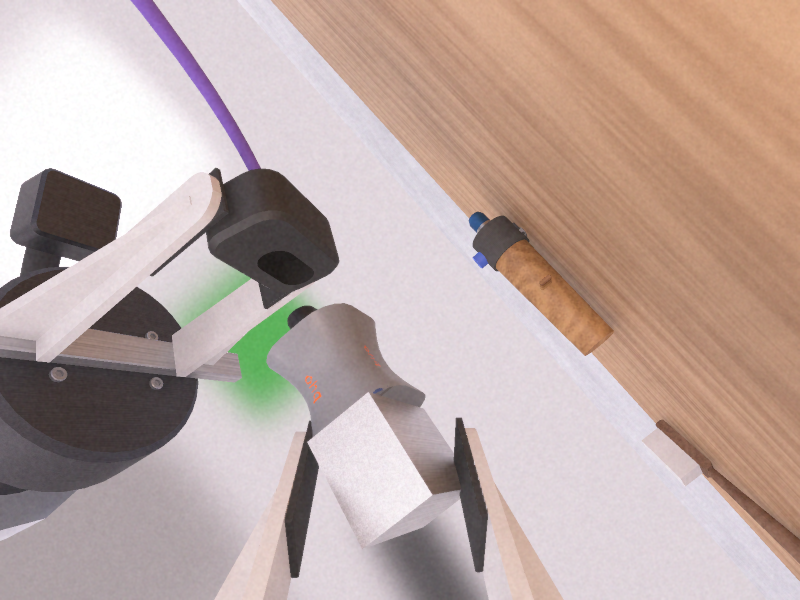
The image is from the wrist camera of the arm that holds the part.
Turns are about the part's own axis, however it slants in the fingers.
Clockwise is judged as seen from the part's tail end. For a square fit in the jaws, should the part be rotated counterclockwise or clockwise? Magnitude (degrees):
Clockwise, 28°
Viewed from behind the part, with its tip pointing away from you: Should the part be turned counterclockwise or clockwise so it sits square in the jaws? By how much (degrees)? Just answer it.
Clockwise, 28°
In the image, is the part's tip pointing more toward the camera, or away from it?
Away
